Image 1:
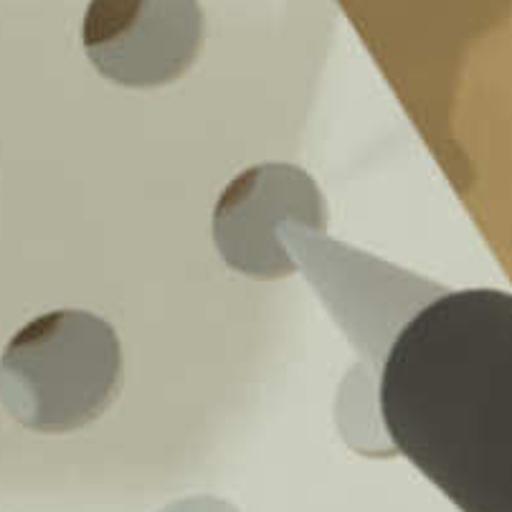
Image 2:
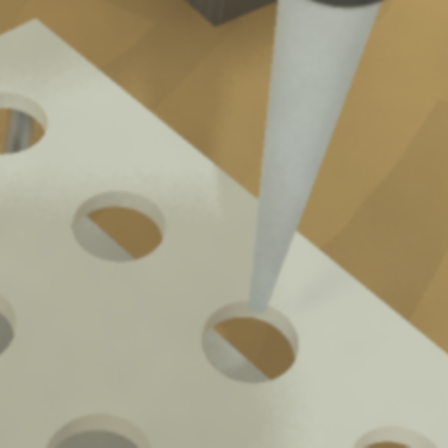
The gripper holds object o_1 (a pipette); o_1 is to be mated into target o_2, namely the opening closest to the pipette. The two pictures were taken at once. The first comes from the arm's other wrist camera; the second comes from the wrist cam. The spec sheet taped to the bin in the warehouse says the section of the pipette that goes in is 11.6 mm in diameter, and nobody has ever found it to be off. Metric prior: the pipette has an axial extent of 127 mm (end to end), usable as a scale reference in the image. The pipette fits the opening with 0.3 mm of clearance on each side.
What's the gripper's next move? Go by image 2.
It's lined up and straight, so push it straight in.
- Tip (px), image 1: (286, 230)
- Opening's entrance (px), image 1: (271, 221)
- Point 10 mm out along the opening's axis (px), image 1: (298, 243)
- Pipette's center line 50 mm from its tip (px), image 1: (459, 372)
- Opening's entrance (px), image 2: (250, 341)
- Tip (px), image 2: (257, 306)
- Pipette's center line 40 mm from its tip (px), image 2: (316, 53)
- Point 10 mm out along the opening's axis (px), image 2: (263, 284)
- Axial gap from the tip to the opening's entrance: 0.0058 m
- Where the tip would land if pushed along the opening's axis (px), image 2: (249, 339)
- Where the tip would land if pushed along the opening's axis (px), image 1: (271, 218)
